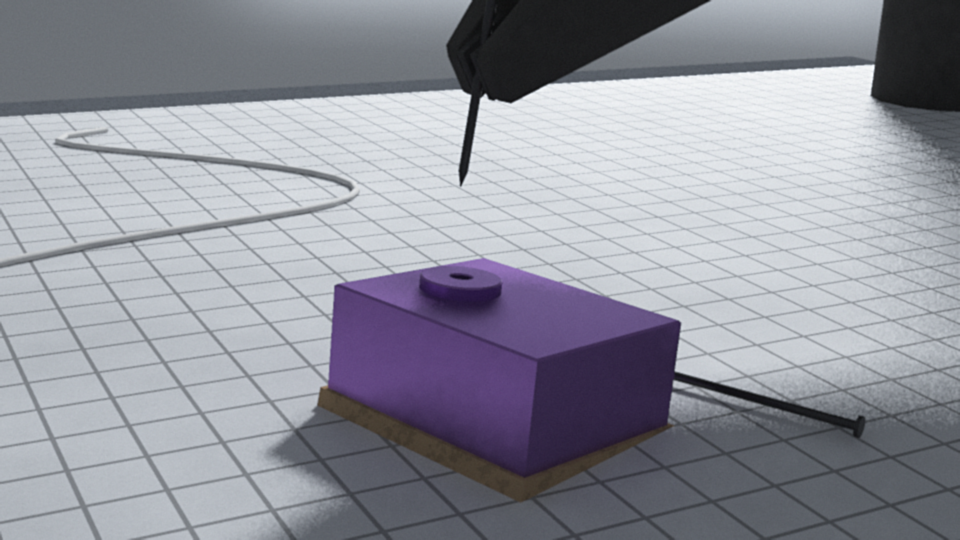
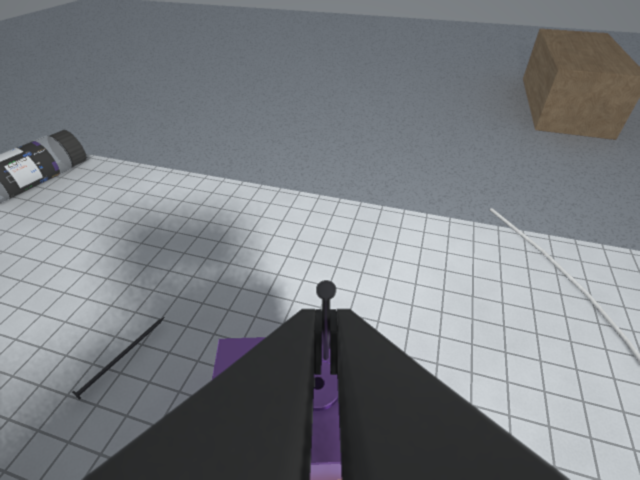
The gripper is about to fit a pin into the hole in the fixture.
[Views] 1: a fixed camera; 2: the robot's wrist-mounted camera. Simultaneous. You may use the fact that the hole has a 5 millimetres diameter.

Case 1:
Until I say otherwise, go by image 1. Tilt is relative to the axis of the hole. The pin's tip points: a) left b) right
a

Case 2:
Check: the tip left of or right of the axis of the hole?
Left

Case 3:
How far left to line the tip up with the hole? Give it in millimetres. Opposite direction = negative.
-2.0

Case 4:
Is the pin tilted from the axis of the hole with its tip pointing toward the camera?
Yes

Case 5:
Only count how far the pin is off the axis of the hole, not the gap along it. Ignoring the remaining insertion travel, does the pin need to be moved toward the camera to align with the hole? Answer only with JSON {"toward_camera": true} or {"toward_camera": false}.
{"toward_camera": true}
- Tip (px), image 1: (460, 186)
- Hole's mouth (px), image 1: (461, 276)
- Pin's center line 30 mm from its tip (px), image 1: (483, 51)
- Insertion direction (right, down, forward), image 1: [-0.09, 0.96, 0.26]
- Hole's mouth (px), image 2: (317, 382)
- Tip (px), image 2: (325, 359)
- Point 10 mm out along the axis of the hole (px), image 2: (317, 371)
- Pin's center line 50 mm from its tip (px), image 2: (326, 289)
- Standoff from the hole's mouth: 19.9 mm
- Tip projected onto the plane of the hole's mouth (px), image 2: (325, 383)
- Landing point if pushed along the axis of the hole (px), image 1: (452, 273)

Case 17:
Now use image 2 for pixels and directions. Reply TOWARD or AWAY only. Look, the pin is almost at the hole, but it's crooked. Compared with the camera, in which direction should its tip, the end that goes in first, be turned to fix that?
TOWARD
